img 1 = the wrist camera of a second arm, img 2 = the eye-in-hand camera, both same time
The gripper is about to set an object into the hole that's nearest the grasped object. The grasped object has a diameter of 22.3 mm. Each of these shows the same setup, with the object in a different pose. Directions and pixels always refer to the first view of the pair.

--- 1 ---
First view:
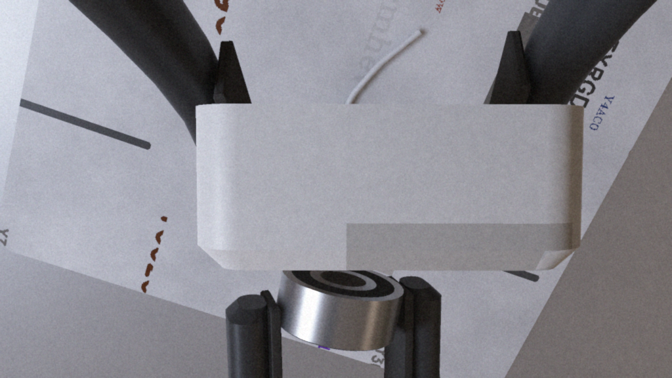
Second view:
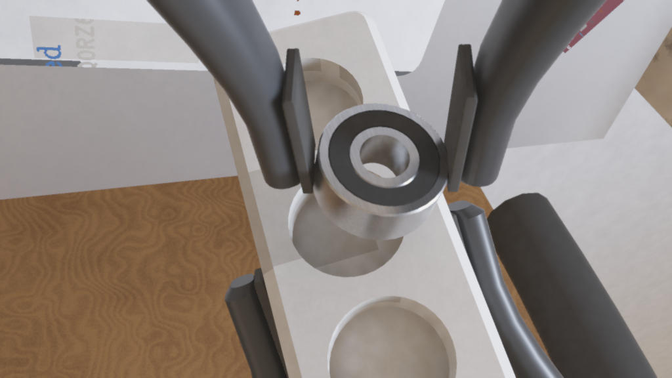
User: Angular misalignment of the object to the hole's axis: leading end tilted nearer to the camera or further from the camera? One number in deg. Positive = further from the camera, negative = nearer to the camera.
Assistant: -4
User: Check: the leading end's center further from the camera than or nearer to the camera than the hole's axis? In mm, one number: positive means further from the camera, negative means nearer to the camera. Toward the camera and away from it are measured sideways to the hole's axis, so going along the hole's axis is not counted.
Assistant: 1.0

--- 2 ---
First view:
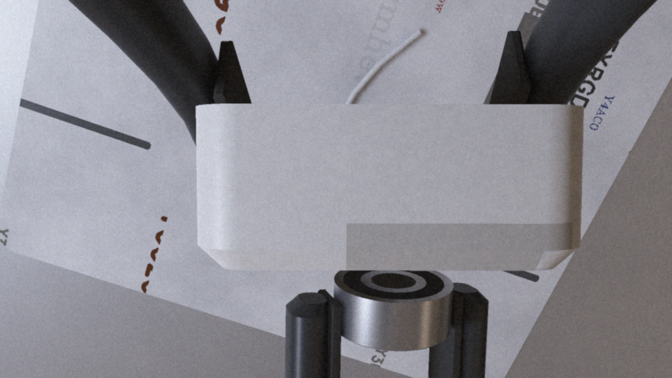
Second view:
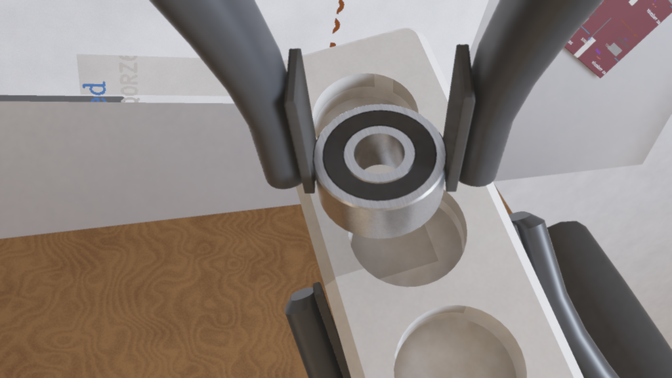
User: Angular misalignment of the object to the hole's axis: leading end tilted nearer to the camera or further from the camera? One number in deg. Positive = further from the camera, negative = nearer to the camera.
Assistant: -7
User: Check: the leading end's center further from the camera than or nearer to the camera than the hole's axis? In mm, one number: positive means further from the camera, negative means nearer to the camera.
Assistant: 5.2
